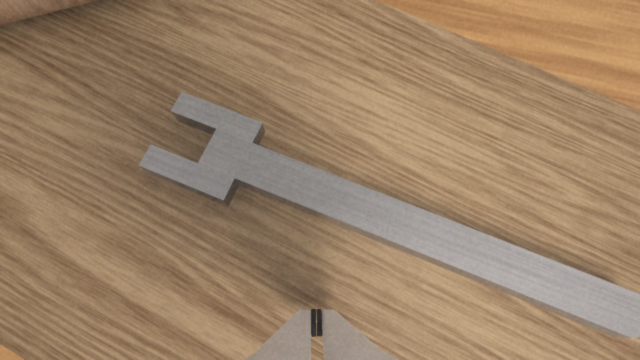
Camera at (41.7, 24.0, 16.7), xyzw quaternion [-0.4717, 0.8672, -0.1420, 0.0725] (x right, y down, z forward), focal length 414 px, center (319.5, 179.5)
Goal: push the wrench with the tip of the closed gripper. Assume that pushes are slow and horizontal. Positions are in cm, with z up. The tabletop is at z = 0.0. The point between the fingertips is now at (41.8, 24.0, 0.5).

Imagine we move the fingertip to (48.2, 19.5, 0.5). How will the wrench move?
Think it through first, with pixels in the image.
The push goes from (316, 314) to (323, 123).
In the image, it goes mostly up.
The center of mass is at (362, 210).
The push's line passes left of the center of mass.
Pushing up, left of the center of mass, turns it clockwise.
Answer: It slides, and turns clockwise by about 20° (seen from above).
